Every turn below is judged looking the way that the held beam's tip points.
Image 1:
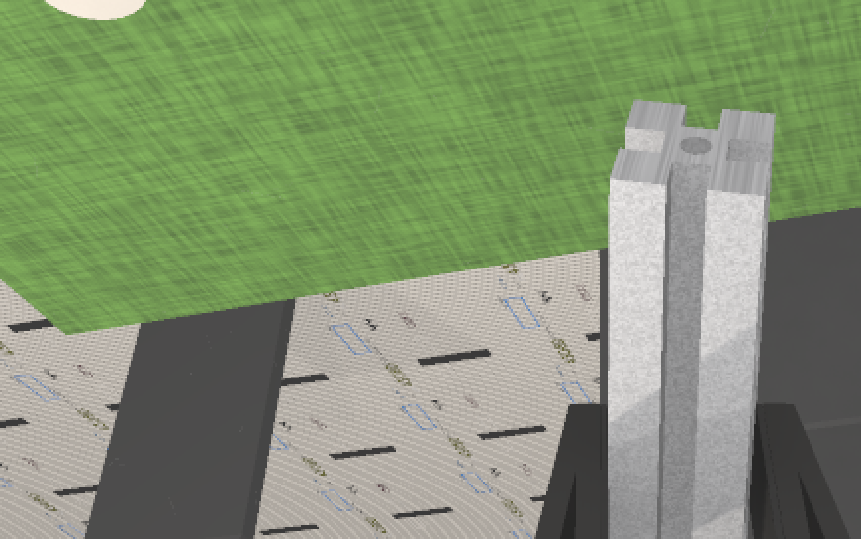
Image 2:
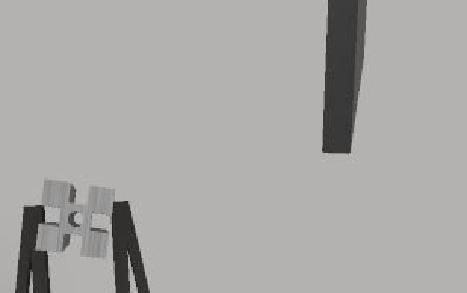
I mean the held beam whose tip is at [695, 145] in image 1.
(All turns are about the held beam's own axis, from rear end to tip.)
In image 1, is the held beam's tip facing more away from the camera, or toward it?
Toward

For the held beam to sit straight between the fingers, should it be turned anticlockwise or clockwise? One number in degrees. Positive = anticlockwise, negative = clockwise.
-11

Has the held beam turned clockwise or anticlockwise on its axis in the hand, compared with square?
Anticlockwise
